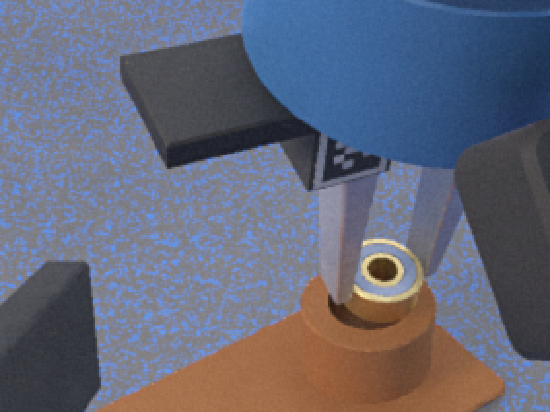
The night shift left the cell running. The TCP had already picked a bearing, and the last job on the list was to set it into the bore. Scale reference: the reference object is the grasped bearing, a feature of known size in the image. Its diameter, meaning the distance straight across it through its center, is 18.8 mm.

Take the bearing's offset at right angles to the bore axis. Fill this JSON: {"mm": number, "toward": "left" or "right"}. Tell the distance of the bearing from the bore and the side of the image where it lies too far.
{"mm": 2, "toward": "right"}

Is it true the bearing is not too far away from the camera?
No

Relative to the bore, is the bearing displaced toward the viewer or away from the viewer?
Away from the viewer

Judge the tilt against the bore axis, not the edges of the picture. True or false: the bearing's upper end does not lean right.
false

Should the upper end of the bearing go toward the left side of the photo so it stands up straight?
Yes

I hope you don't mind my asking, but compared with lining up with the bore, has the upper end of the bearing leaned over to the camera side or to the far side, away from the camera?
Camera side

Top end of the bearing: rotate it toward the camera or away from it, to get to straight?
Away
